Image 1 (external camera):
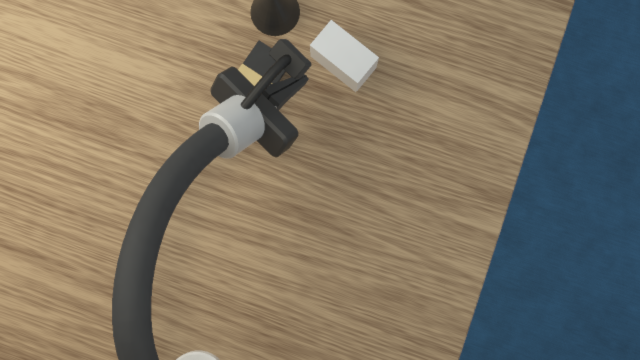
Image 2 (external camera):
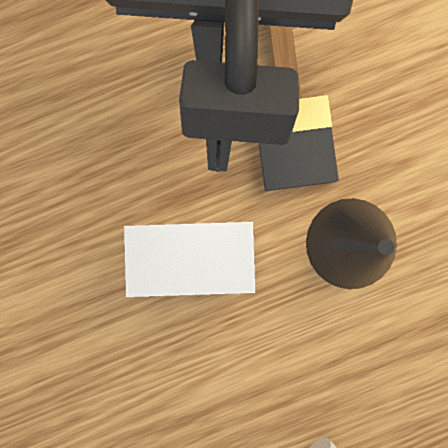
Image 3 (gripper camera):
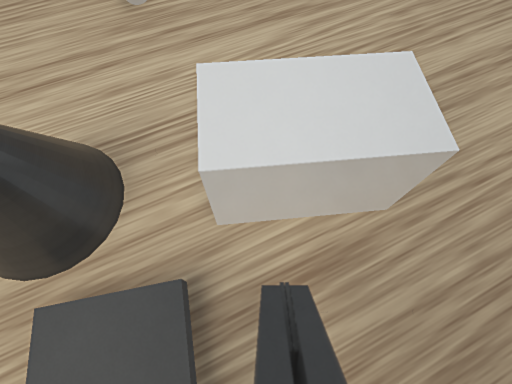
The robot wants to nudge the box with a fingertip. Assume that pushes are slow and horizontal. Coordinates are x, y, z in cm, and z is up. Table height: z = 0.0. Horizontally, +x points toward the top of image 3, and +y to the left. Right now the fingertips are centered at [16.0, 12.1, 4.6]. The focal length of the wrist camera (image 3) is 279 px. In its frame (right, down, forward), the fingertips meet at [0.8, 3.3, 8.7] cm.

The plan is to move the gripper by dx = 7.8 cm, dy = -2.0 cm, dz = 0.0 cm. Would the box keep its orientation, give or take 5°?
Yes.

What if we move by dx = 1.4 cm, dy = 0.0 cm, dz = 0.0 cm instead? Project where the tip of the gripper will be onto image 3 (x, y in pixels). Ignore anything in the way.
[281, 254]
